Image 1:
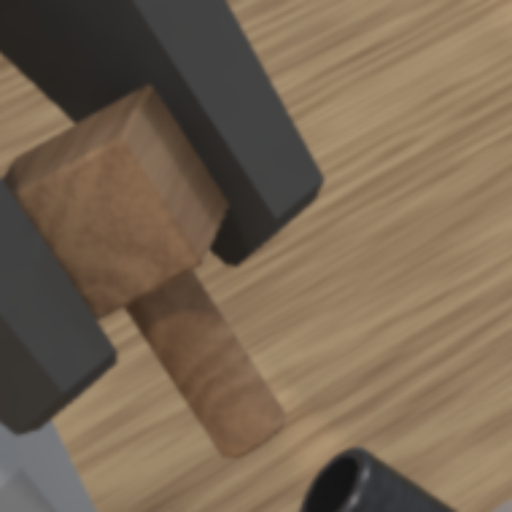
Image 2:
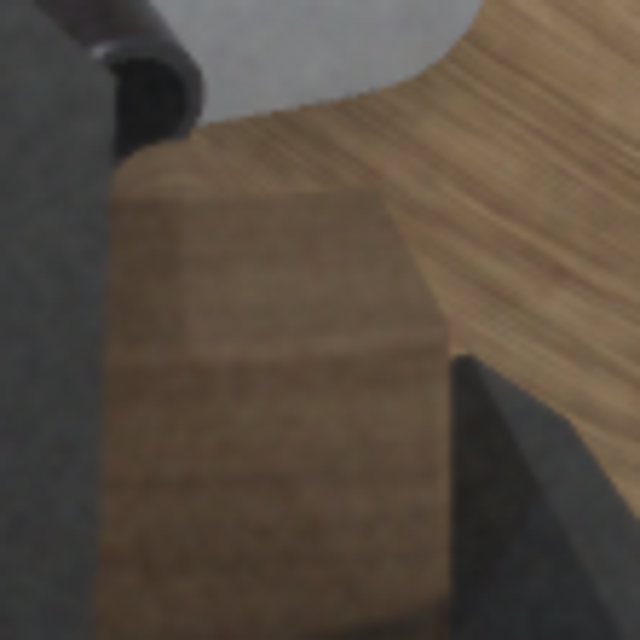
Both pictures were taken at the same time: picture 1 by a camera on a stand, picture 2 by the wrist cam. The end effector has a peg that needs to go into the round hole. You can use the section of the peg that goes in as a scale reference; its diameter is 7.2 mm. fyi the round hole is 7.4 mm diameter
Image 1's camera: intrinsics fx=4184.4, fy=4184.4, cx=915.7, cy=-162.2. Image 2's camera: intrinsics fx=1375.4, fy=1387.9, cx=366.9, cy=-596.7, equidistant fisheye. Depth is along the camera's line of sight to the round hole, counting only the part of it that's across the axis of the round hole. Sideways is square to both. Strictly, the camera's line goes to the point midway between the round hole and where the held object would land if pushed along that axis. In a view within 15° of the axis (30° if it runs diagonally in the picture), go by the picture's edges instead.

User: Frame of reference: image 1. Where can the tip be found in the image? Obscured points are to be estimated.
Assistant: (256, 438)
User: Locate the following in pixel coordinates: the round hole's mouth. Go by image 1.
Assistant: (331, 490)
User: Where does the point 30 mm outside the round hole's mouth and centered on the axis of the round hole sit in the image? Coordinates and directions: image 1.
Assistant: (89, 328)
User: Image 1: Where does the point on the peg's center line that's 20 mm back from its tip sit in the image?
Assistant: (143, 265)
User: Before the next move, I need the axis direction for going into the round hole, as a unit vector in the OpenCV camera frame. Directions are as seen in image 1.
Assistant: [0.68, 0.57, 0.46]
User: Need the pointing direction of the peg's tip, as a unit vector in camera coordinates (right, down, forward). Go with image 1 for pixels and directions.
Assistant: [0.49, 0.84, 0.23]
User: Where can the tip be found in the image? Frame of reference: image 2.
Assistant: (172, 199)
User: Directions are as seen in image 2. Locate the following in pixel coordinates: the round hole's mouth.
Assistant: (131, 109)
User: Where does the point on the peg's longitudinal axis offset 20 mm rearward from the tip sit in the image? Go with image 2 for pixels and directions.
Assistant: (192, 365)
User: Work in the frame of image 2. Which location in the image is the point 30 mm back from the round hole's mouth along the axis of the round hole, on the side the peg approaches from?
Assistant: (354, 439)
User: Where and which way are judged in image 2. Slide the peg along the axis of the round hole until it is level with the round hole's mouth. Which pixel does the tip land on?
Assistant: (119, 113)
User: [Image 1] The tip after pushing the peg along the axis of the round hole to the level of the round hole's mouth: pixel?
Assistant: (329, 487)
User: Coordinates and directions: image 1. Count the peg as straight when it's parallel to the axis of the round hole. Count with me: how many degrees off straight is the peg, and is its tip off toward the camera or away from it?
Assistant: 9 degrees, toward the camera.
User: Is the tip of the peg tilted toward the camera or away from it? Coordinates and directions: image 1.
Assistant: toward
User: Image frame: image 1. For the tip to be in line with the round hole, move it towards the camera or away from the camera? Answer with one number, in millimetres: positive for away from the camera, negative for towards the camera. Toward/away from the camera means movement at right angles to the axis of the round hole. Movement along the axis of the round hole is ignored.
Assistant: -0.7
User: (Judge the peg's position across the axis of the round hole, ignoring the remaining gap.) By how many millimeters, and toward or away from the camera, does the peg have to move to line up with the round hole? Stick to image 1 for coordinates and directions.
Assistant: 0.7 mm toward the camera.
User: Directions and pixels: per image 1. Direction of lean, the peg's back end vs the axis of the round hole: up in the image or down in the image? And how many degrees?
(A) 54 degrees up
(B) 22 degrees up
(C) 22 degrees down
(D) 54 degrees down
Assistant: B
